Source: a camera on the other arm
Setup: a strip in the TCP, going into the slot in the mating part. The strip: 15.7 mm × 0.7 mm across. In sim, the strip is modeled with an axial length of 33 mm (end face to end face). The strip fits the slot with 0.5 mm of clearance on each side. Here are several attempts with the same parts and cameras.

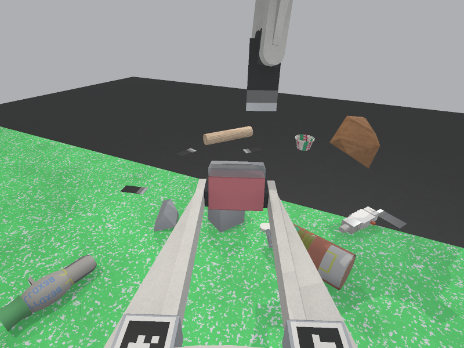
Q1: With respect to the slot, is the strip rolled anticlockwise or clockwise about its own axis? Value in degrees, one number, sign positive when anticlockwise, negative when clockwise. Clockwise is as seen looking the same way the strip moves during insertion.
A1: 12

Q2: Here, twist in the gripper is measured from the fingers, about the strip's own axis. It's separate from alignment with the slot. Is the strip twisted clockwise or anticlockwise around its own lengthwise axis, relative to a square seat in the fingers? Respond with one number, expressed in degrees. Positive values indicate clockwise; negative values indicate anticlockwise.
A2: 9
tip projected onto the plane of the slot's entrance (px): (258, 164)
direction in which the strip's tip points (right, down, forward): [-0.03, 0.92, 0.40]

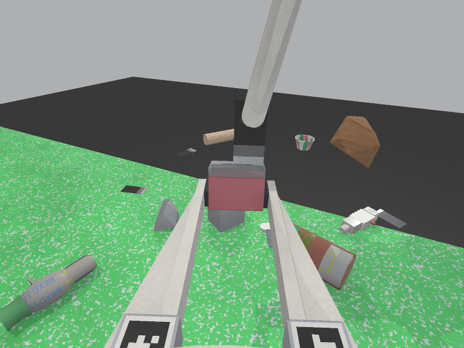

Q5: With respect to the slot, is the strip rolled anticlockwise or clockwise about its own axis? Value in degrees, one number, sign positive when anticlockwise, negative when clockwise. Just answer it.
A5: 0

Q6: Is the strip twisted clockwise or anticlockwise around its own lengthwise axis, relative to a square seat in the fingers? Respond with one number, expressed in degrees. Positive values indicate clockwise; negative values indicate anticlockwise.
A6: 0
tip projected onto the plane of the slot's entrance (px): (248, 166)
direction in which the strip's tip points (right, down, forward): [-0.03, 0.90, 0.43]

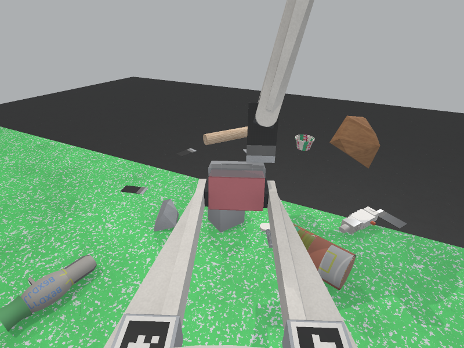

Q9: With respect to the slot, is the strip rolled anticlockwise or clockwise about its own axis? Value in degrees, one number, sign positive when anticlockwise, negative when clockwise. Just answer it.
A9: 0

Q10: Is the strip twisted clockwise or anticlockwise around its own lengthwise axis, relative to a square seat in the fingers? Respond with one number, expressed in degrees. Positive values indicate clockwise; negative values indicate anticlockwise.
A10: 0
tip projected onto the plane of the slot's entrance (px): (260, 162)
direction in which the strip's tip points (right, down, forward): [-0.02, 0.90, 0.45]

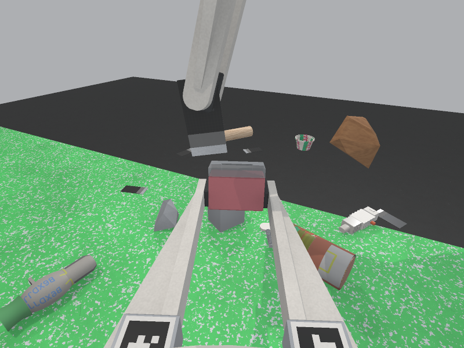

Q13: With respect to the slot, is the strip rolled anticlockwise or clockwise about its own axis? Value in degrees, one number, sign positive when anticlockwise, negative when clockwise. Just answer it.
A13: 1

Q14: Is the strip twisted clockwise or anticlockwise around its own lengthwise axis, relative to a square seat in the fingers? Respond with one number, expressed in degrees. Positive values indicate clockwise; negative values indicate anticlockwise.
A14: -13
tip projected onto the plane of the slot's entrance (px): (209, 175)
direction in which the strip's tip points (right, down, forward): [0.12, 0.88, 0.46]

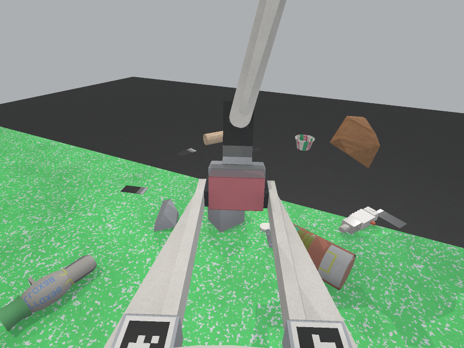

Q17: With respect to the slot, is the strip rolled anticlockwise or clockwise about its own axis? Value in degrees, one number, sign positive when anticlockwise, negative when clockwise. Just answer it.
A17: 0

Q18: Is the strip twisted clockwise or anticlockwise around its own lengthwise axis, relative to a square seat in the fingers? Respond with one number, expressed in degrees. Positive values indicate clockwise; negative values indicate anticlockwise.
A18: 0
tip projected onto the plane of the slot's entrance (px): (237, 164)
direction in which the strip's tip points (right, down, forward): [-0.02, 0.96, 0.28]

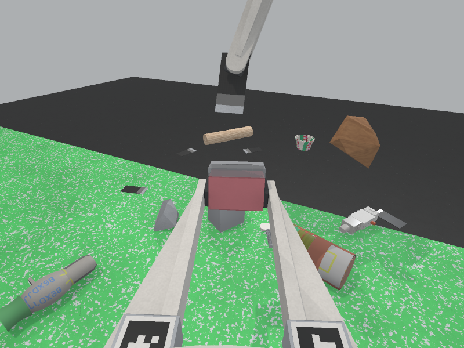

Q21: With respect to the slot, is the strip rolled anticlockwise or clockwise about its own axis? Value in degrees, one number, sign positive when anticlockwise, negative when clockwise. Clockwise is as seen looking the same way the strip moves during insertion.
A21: -12

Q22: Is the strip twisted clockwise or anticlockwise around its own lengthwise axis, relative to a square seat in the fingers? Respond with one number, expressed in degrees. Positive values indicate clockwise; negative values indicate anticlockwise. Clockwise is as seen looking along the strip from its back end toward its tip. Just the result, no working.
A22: 12
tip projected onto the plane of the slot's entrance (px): (227, 159)
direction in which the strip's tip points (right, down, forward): [-0.12, 0.99, 0.05]

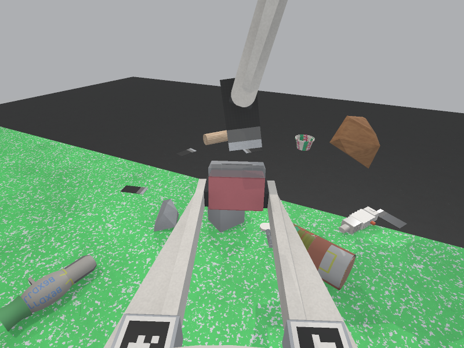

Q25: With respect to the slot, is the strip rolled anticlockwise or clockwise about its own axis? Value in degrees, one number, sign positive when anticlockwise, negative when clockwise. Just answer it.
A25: 0

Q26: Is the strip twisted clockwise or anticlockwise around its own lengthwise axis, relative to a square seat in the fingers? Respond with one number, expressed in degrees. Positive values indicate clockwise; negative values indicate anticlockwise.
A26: 0
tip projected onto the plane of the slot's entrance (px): (244, 170)
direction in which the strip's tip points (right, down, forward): [0.13, 0.93, 0.33]

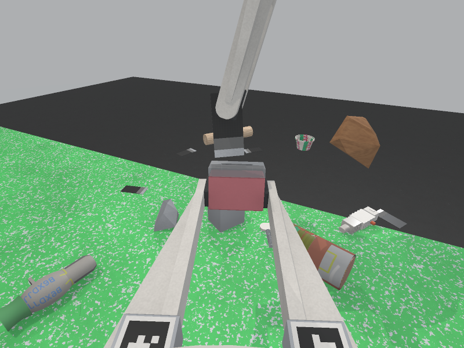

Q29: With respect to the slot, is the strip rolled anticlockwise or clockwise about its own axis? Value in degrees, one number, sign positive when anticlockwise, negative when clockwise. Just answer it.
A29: 11

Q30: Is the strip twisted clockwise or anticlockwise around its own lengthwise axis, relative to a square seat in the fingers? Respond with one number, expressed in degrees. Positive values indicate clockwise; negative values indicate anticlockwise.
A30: -20
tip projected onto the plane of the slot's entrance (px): (229, 164)
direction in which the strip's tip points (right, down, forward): [0.05, 0.95, 0.30]
